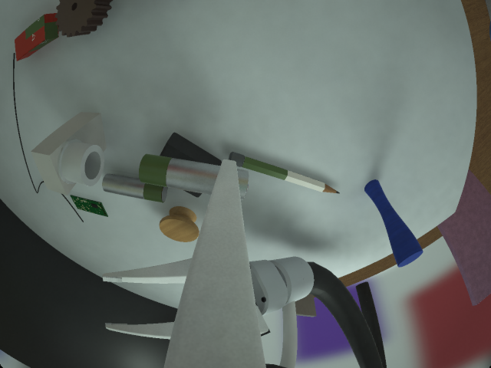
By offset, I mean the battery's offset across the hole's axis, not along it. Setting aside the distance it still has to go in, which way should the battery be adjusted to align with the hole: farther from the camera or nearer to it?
Nearer

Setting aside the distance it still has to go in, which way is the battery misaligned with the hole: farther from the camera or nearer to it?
Farther

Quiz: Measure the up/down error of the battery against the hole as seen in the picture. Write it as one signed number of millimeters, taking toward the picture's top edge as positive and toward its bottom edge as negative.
+4.4 mm

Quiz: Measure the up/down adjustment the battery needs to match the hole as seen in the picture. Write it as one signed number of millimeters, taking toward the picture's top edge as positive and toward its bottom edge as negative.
-4.4 mm

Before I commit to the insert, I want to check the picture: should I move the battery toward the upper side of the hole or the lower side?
Move it toward the lower side in the picture.
